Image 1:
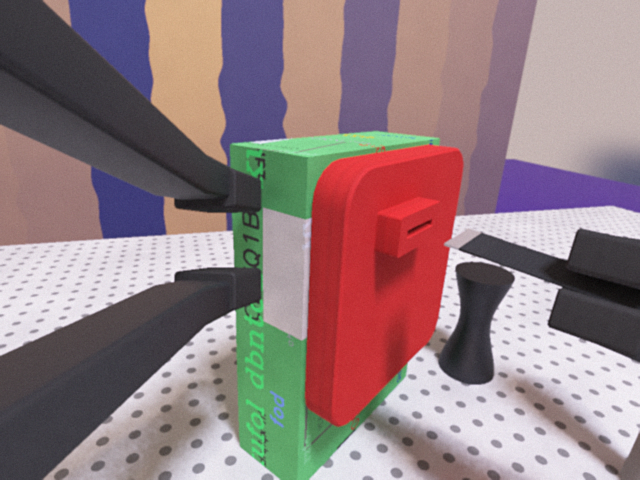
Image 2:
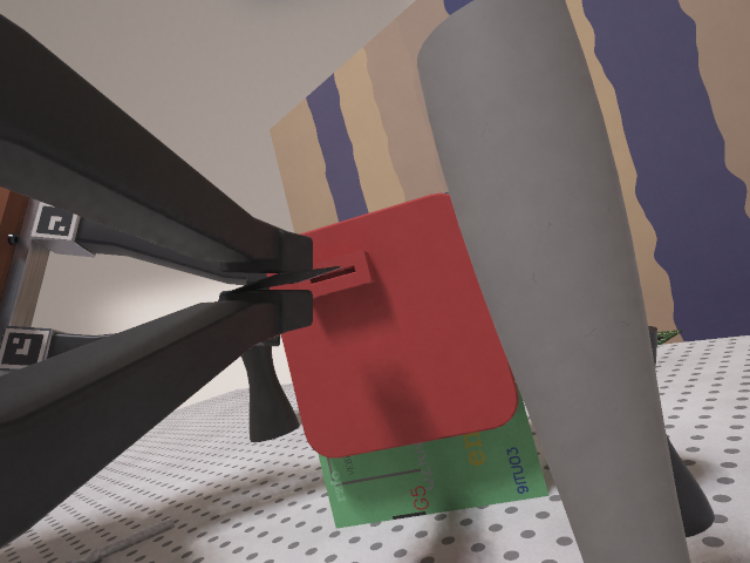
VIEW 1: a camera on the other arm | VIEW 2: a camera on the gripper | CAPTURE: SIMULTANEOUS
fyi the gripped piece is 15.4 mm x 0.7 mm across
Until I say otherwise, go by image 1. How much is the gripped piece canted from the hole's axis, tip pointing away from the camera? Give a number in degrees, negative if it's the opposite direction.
2

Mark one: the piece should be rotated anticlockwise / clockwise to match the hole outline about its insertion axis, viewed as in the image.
clockwise

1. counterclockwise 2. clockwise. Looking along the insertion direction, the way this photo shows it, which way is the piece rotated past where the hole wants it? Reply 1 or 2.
1

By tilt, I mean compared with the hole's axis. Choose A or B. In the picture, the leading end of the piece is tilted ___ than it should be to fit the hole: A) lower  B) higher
B

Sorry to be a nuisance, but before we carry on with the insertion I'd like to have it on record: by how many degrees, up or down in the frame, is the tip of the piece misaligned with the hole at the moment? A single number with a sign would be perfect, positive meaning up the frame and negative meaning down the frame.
+5°

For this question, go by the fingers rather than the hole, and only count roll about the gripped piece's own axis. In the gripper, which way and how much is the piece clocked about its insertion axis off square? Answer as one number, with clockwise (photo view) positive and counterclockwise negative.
-18°

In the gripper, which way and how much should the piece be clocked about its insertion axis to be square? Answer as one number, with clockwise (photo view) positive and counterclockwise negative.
18°

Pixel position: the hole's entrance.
(420, 227)

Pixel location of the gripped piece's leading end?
(456, 236)

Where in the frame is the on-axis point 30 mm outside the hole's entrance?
(530, 255)

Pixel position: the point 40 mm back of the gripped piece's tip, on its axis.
(626, 293)

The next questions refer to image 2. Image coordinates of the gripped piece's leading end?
(322, 273)

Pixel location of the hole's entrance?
(332, 275)

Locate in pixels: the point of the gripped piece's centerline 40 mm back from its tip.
(263, 282)

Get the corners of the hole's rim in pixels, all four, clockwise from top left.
(309, 278), (353, 266), (355, 271), (311, 284)

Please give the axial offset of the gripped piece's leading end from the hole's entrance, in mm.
10.8 mm

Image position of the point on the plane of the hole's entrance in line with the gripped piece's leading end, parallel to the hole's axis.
(332, 274)

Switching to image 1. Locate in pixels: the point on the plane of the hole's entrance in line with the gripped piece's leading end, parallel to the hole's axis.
(421, 227)
